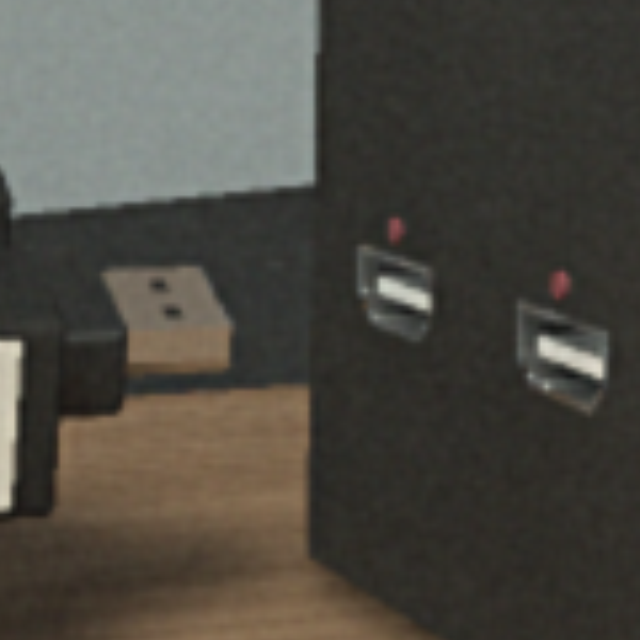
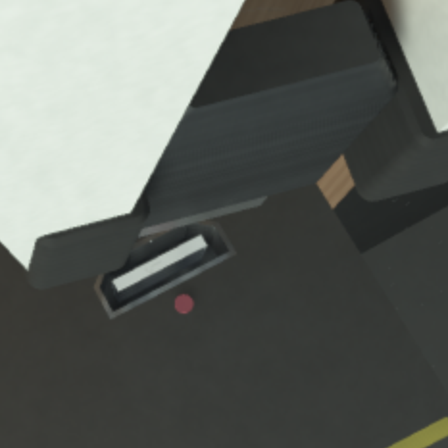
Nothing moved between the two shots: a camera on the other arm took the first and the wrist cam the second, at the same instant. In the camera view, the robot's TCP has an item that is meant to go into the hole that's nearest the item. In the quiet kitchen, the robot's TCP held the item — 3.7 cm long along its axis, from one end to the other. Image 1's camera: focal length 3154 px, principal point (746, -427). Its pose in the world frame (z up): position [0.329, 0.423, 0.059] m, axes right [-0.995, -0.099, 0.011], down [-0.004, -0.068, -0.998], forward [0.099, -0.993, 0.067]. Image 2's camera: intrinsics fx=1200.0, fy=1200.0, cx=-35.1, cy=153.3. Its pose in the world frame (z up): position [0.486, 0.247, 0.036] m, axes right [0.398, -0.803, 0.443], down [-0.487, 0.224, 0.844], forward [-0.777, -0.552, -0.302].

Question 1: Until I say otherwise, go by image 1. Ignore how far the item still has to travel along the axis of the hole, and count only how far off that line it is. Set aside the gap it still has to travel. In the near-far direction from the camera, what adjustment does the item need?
Move it nearer the camera.
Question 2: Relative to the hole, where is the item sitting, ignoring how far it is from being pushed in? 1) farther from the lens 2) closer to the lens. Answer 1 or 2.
1
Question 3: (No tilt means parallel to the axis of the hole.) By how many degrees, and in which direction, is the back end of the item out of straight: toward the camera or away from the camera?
7°, away from the camera
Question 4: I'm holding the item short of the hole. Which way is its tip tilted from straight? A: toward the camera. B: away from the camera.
A
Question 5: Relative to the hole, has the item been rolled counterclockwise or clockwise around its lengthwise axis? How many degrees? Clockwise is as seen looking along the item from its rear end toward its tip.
Clockwise, 11°
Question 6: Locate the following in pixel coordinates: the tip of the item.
(215, 322)
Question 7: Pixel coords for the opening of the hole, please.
(395, 294)
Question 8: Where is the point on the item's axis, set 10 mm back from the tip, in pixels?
(93, 327)
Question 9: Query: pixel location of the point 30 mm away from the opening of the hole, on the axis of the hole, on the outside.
(44, 320)
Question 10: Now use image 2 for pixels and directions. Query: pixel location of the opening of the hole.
(159, 261)
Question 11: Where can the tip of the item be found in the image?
(186, 202)
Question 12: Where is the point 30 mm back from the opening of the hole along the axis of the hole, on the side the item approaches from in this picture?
(170, 197)
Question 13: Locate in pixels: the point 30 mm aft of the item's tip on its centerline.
(252, 89)
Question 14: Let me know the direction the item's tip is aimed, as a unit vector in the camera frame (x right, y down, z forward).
[0.00, 0.33, 0.94]
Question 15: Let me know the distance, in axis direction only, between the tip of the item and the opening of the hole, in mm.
14.6 mm
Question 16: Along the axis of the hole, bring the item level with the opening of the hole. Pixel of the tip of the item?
(179, 233)
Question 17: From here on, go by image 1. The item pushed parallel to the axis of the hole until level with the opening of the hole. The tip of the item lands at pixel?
(379, 310)
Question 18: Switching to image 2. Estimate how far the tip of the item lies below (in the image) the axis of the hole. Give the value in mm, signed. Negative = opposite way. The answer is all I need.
-3.2
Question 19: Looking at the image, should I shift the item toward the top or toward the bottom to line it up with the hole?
Shift it toward the bottom of the image.
